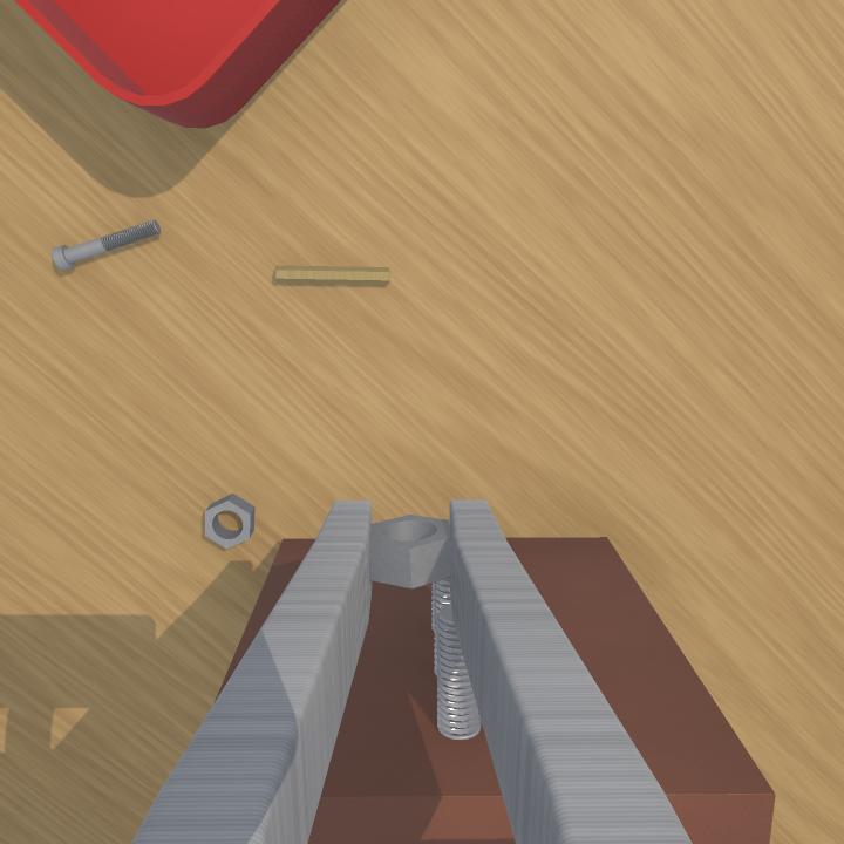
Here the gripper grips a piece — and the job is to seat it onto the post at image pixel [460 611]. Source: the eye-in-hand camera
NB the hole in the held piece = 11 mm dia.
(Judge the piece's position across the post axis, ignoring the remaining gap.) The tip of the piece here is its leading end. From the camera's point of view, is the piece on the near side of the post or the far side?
The near side.
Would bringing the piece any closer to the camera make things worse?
Yes
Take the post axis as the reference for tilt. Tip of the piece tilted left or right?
Right
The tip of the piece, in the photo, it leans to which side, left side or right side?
right
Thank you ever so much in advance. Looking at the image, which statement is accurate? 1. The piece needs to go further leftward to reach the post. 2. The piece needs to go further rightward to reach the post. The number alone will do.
2
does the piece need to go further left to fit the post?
no
